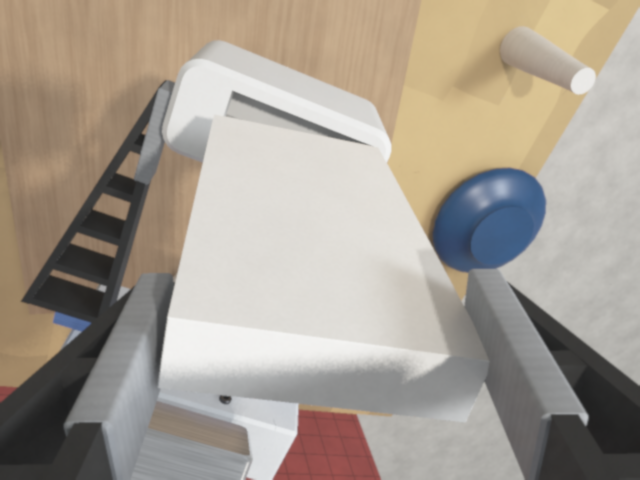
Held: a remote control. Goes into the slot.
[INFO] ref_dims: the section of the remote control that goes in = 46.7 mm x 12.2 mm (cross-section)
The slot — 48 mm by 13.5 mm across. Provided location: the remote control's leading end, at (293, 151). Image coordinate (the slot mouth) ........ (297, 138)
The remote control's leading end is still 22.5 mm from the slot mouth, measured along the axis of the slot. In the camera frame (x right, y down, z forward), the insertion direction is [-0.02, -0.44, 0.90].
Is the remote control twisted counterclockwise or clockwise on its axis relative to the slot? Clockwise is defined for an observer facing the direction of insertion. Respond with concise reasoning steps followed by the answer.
Across its tip, its midline runs from (210, 135) to (372, 166)
Matched to the slot, that would run from (213, 123) to (368, 178)
So it's rolled about 9° counterclockwise
Final answer: Counterclockwise
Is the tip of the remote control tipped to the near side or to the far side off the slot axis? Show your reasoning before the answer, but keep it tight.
If it were straight, the remote control would be seen about 18° from end-on
It's seen about 20° from end-on
Its back end leans 20 - 18 = 2° to the far side, so its tip points to the near side
Final answer: Near side
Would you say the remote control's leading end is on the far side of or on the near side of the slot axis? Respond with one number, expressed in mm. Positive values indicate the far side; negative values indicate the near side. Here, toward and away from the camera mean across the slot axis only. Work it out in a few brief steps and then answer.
Tip at (293, 151), slot at (297, 138)
Gap along the axis ≈ 22.5 mm
Pushed straight in, it lands at (295, 129)
Its miss has a component of 8.4 px to the near side
Scale that way ≈ 3.07 px/mm
Offset = 8.4 / 3.07 = 2.7 mm
Final answer: -2.7
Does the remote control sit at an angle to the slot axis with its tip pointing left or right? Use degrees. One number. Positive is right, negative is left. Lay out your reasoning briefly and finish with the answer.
Tip at (293, 151)
50 mm back along its center line: (306, 233)
If it were straight, that would be at (289, 225)
The difference has a component of 18.0 px right
At about 4.83 px/mm, that's 18.0 / 4.83 = 3.7 mm
Its back end leans asin(3.7 / 50) = 4° that way, so its tip points left
Final answer: -4
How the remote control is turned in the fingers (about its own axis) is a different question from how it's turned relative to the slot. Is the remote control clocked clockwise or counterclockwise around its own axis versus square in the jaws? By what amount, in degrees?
Clockwise, 14°
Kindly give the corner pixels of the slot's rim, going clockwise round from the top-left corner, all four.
(232, 90), (374, 146), (357, 183), (218, 130)
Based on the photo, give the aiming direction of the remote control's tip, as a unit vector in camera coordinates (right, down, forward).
[-0.09, -0.47, 0.88]
